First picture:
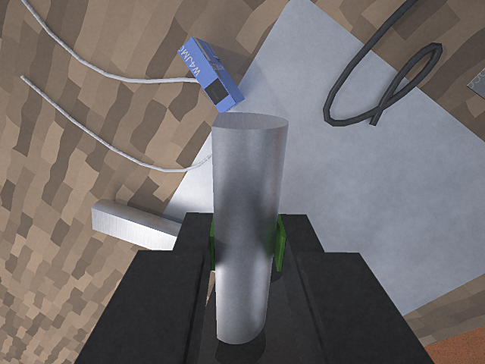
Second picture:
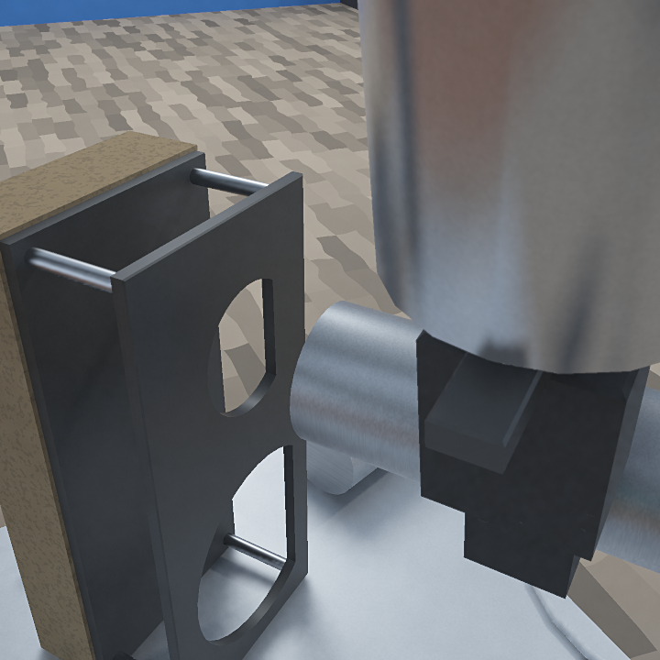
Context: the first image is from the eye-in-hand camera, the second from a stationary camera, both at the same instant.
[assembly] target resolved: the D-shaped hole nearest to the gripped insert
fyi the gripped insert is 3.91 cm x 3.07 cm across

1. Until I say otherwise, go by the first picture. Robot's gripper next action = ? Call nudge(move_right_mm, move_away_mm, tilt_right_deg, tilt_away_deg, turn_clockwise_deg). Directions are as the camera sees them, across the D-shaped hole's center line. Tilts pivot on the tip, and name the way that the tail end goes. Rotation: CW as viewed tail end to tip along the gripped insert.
nudge(1.7, -0.6, 0, 0, 12)
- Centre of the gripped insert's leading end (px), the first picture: (236, 312)
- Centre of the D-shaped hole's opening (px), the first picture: (237, 335)
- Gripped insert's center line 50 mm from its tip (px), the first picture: (237, 254)
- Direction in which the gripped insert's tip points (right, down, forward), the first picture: [-0.03, 0.90, 0.43]
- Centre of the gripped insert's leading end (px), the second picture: (328, 370)
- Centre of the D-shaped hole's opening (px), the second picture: (251, 348)
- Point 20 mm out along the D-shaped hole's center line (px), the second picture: (312, 368)
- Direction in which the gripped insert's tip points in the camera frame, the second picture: [-0.87, -0.26, 0.42]
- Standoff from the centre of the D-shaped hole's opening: 23.8 mm
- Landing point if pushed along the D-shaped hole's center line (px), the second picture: (255, 346)
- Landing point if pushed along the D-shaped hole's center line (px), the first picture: (235, 334)
